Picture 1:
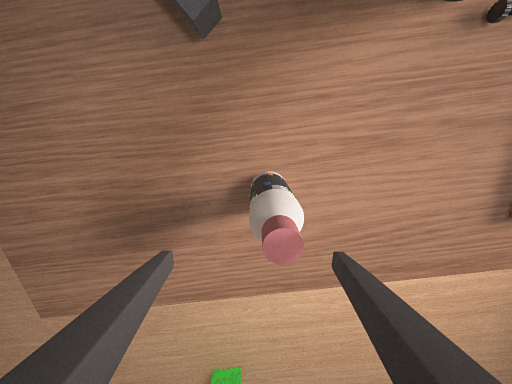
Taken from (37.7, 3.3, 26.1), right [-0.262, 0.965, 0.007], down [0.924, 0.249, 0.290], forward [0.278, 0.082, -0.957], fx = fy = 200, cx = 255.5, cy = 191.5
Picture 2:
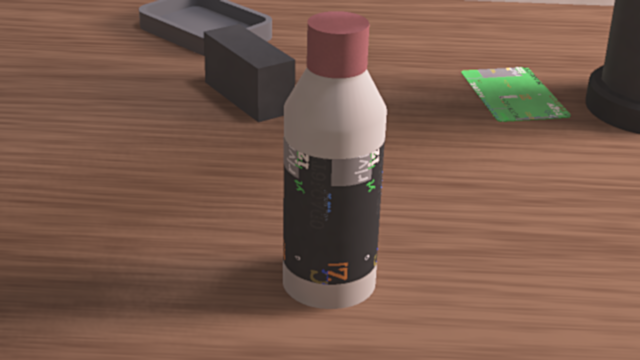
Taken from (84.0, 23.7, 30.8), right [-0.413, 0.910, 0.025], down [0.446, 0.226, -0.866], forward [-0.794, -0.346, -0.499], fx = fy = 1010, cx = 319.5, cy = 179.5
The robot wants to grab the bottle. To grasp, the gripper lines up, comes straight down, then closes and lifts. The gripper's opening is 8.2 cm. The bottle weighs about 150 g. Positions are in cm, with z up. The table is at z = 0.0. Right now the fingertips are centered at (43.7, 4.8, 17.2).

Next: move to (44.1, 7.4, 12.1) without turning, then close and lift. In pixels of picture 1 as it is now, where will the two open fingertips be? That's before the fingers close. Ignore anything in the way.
(231, 229) and (337, 230)

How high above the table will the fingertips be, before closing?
12.1 cm

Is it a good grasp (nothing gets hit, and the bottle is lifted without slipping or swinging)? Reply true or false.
true

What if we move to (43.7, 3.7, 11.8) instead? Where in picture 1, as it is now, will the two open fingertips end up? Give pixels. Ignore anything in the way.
(186, 212) and (293, 213)

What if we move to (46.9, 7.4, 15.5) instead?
(216, 291) and (341, 292)
